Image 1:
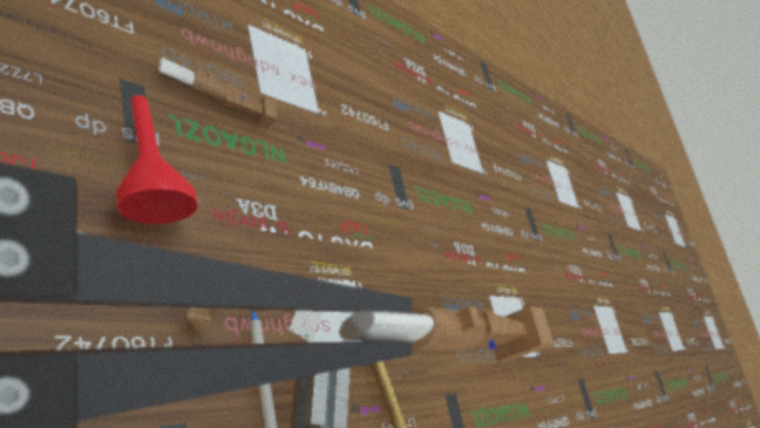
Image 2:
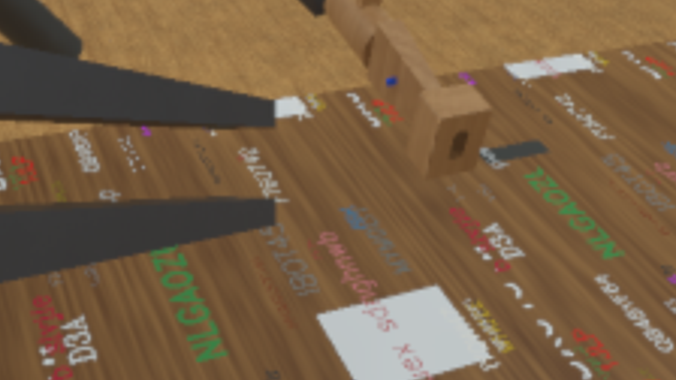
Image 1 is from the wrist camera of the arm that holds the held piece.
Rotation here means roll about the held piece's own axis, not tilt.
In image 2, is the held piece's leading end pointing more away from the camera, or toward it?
Toward

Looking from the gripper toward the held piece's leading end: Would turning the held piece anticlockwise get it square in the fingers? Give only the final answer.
No
